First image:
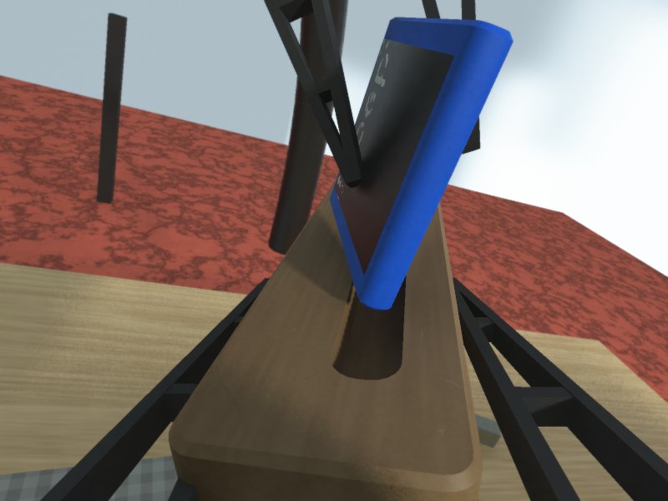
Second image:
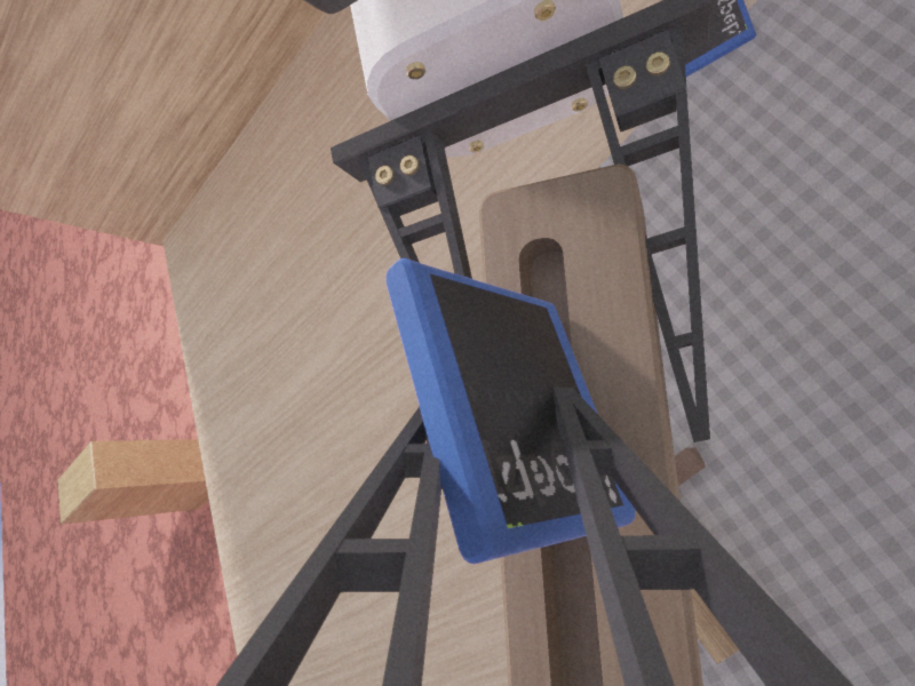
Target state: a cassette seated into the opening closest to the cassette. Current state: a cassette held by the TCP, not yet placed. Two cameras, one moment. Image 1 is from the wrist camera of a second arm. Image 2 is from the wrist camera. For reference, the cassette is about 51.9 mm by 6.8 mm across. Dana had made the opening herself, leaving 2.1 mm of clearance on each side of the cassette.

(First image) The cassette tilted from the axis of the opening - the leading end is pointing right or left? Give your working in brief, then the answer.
Leading end at (353, 244)
30 mm back along its center line: (401, 117)
If it were straight, that would be at (352, 109)
The difference has a component of 49.4 px right
At about 4.95 px/mm, that's 49.4 / 4.95 = 10.0 mm
Its rear end leans asin(10.0 / 30) = 19° that way, so its leading end points left
Final answer: left
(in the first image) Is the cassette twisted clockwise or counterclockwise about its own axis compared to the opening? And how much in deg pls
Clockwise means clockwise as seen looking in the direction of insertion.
17 deg counterclockwise
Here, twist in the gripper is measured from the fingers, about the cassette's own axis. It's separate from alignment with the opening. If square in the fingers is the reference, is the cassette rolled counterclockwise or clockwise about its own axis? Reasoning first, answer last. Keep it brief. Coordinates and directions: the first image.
Across its leading end, its midline runs from (343, 242) to (363, 247)
Square in the fingers, that would run from (343, 240) to (363, 248)
So it's rolled about 20° counterclockwise
Final answer: counterclockwise
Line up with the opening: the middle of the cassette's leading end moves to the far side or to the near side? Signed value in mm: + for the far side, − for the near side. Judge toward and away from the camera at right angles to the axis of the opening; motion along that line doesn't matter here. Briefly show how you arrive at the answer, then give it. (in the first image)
The first image: leading end at (353, 244), opening at (378, 287)
The second image: leading end at (581, 407), opening at (548, 351)
Let g be the gap along the axis, d the offset away from the first image's camera, and s the offset to the right in the first image
s ≈ -5.5 mm
In the first image it looks 9.6 mm out along the axis: 0.88 g + 0.48 d + 0.02 s = 9.6
In the second image it looks -12.8 mm out along the axis: 0.28 g - 0.7 d + 0.66 s = -12.8
Solving: g = 3.2 mm, d = 14.4 mm
Final answer: -14.4
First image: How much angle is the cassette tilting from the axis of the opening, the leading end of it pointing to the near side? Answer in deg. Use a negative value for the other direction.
-2
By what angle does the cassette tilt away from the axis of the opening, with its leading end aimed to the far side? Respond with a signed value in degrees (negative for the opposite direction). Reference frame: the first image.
2
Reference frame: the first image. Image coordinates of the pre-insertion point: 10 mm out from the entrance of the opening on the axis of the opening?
(379, 241)
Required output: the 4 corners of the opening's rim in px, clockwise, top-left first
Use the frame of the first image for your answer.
(365, 235), (408, 237), (401, 382), (325, 375)
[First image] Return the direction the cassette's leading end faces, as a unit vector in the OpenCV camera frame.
[-0.31, 0.85, 0.43]
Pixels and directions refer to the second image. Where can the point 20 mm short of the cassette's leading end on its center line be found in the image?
(529, 403)
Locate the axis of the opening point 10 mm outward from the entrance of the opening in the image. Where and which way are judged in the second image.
(537, 343)
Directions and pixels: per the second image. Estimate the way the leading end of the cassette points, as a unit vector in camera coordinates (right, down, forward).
[0.66, 0.12, 0.74]
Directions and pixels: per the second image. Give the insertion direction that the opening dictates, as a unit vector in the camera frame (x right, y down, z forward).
[0.37, 0.18, 0.91]
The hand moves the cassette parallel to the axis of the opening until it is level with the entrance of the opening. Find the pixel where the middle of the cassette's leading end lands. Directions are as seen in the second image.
(584, 408)
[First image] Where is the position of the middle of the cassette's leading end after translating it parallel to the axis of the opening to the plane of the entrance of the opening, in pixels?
(353, 257)
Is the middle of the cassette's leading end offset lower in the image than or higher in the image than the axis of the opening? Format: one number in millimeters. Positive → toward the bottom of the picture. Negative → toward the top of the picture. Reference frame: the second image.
13.4
